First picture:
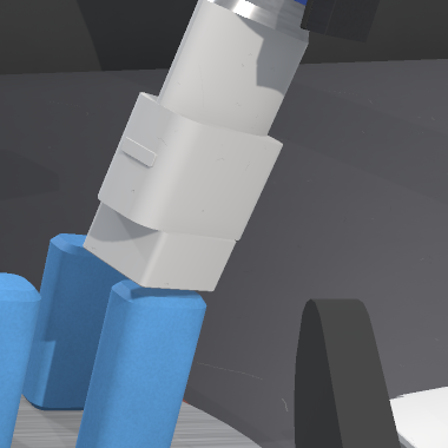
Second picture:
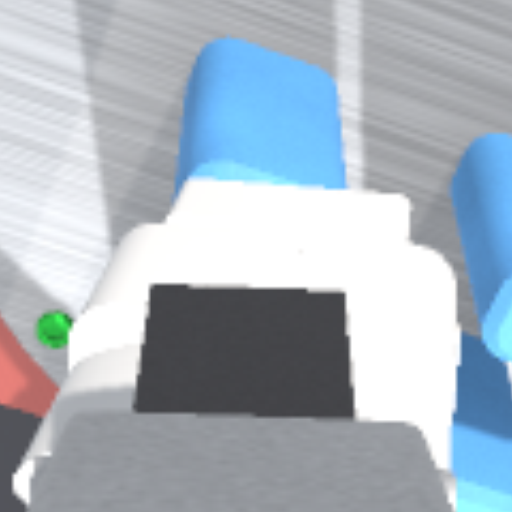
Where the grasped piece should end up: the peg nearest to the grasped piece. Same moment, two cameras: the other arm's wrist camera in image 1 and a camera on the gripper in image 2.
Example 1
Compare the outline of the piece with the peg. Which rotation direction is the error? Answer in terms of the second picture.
Counterclockwise

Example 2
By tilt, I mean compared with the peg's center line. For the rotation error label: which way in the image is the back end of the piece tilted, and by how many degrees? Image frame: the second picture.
Left, 6°

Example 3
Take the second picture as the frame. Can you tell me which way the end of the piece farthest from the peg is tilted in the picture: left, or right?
Left

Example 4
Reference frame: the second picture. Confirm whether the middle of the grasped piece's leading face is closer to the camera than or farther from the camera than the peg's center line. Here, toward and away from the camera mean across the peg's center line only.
farther

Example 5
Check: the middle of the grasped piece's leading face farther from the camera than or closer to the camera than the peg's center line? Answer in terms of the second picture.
farther

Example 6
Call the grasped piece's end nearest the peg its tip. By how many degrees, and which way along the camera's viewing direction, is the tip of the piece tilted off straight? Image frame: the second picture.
8° away from the camera

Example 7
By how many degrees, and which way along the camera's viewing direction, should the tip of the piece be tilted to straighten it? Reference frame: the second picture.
8° toward the camera
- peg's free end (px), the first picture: (161, 289)
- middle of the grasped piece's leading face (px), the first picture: (149, 269)
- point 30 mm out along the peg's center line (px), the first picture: (188, 176)
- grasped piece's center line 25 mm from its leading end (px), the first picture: (188, 179)
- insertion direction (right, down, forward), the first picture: [-0.22, 0.92, 0.32]
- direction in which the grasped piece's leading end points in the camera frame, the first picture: [-0.39, 0.87, 0.30]
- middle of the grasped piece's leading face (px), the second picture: (292, 263)
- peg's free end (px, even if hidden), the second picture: (260, 233)
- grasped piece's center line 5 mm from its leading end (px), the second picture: (288, 276)
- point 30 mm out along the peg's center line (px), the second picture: (260, 348)
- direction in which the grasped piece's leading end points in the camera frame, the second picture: [0.13, -0.36, 0.92]
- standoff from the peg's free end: 4.9 mm
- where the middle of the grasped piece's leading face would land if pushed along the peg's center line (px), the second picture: (291, 246)
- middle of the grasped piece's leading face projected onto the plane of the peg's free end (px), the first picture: (144, 287)

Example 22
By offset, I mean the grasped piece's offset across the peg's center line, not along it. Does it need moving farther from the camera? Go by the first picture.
Yes.

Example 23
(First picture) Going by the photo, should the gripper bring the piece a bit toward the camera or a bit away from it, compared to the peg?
A bit away from the camera, 2.4 mm.

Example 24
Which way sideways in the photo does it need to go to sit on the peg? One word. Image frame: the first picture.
right

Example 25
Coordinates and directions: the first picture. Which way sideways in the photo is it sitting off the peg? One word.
left
